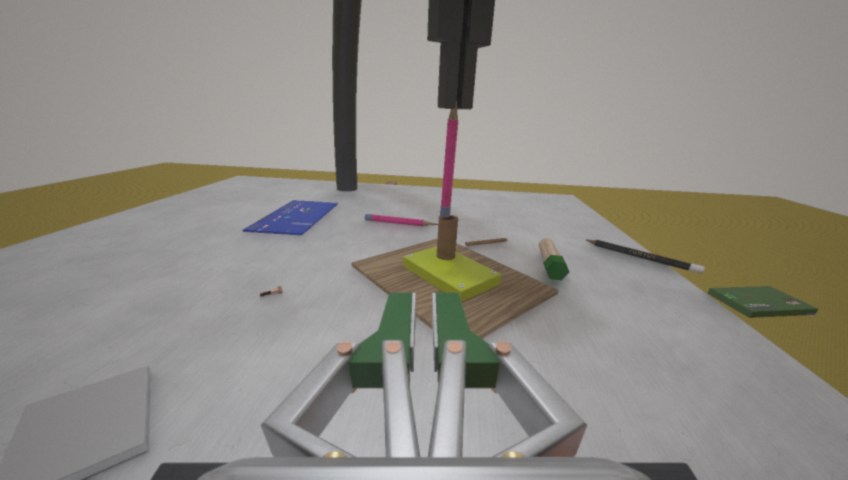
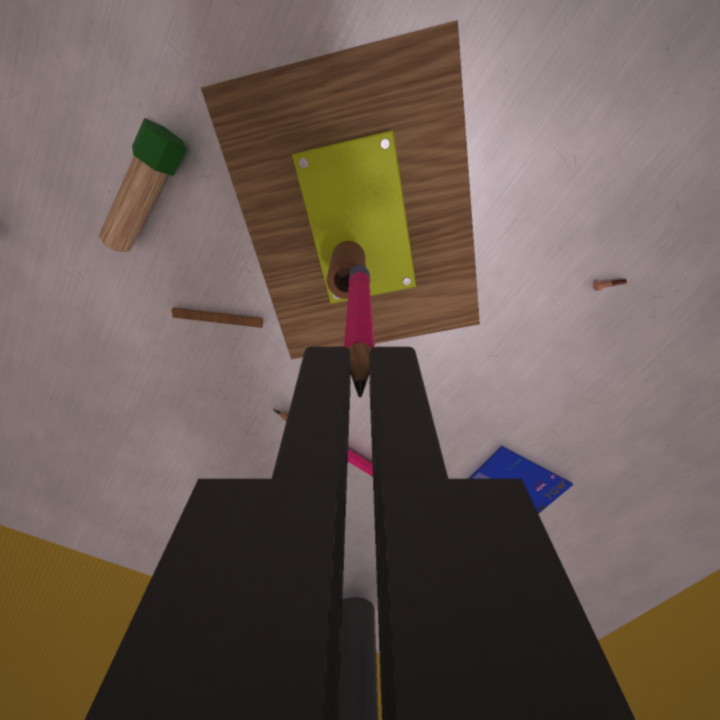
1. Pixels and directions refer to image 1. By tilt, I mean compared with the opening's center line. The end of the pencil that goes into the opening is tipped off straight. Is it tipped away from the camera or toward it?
away

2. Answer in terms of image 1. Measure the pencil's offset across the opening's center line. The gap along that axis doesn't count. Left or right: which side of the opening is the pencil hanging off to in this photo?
left

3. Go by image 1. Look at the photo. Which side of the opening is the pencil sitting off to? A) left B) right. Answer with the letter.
A

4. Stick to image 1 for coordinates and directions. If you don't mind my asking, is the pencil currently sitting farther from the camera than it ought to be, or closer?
closer

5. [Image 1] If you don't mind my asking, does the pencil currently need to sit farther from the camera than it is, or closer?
farther
